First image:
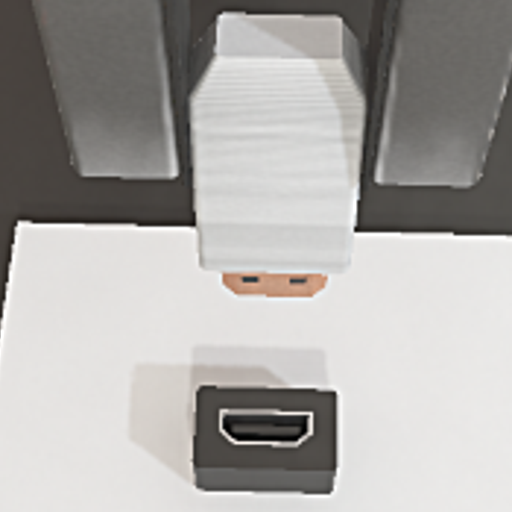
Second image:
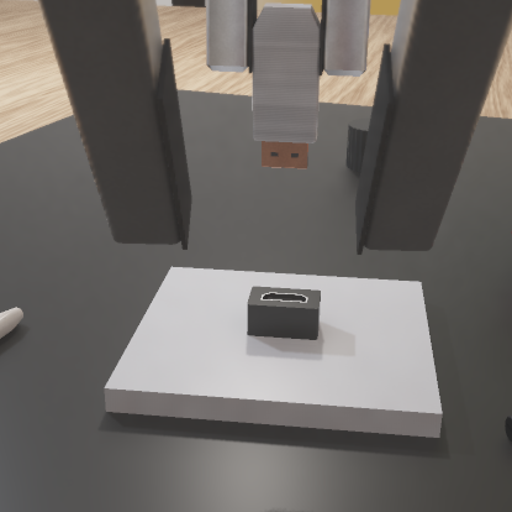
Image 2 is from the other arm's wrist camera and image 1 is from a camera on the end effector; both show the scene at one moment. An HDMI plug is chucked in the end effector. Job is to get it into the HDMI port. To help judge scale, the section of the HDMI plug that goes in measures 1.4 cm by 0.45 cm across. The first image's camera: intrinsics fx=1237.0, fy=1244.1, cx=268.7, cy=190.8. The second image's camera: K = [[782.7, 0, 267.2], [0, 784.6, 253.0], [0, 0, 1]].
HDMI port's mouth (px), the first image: x=265, y=427
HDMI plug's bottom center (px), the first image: x=274, y=283
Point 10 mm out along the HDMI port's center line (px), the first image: x=266, y=404
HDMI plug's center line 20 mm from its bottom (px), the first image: x=276, y=194
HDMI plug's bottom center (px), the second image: x=284, y=165
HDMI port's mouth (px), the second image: x=284, y=297
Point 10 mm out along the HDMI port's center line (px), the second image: x=285, y=269
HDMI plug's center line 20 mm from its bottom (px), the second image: x=286, y=102
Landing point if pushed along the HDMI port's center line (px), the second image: x=281, y=300
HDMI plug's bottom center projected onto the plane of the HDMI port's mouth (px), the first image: x=271, y=413
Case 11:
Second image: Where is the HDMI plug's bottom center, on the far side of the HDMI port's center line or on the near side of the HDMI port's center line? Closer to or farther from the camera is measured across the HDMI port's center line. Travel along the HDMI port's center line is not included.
Near side
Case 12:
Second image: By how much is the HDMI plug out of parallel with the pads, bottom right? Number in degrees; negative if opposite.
0
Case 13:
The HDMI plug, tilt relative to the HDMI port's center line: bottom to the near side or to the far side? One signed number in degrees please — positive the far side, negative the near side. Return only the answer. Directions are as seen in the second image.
5
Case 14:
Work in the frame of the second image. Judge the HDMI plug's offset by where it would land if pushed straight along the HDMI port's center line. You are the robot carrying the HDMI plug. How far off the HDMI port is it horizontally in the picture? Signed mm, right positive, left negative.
-1.0 mm
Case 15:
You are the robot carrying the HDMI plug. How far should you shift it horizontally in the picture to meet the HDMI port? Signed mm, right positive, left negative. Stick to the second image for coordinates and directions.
+1.0 mm
